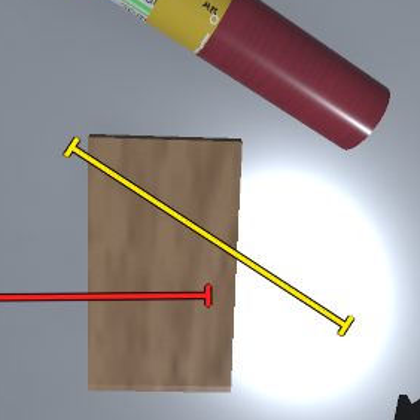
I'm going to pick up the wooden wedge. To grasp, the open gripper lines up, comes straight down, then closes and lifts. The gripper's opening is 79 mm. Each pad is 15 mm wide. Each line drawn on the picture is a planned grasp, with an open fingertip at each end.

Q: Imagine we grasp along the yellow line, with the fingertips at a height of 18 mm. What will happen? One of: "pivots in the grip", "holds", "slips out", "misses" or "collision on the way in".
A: misses
